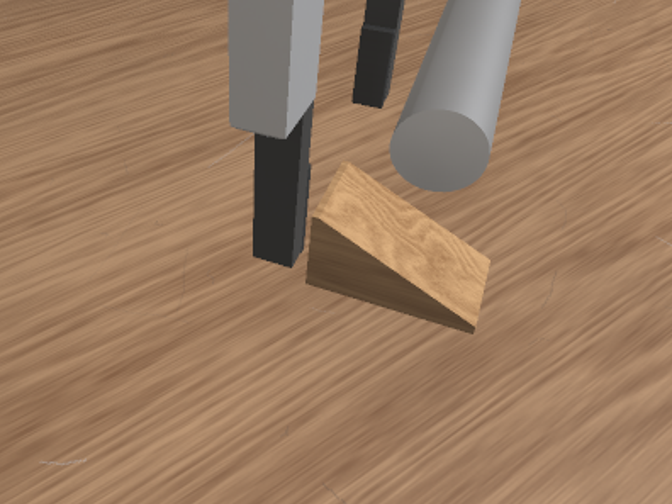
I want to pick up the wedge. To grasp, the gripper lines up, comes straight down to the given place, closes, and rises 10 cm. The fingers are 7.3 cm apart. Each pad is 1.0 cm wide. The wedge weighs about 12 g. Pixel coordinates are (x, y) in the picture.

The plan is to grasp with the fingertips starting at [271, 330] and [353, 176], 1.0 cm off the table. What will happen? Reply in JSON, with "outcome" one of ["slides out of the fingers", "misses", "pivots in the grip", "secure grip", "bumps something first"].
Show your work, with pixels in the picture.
Way in: clear.
The fingers overlap it by 1.6 cm from their tips.
Width at the pads: 2.9 cm
Once gripped, the pads press on it head-on.
Weight: about 12 g
Center of mass: [380, 247], 1.6 cm horizontally from the middle of where it's gripped
The pads can hold that.
Answer: {"outcome": "secure grip"}
